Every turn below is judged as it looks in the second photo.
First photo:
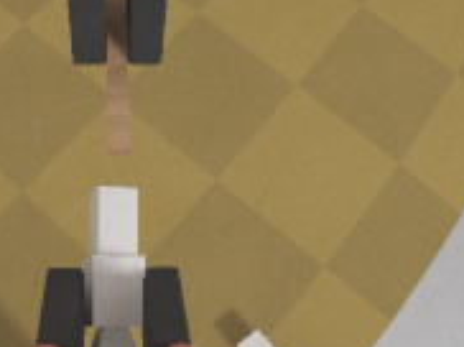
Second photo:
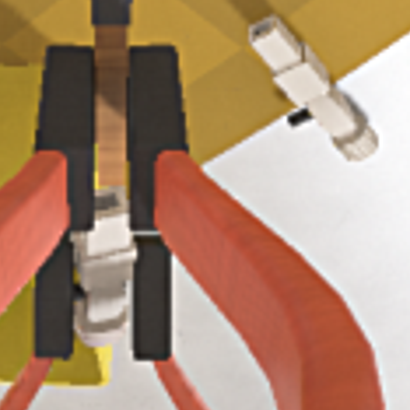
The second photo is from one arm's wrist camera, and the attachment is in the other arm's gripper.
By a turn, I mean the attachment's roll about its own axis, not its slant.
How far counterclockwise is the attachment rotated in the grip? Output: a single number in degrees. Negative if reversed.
16

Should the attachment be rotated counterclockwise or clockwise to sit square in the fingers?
clockwise

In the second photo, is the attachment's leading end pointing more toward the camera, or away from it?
toward
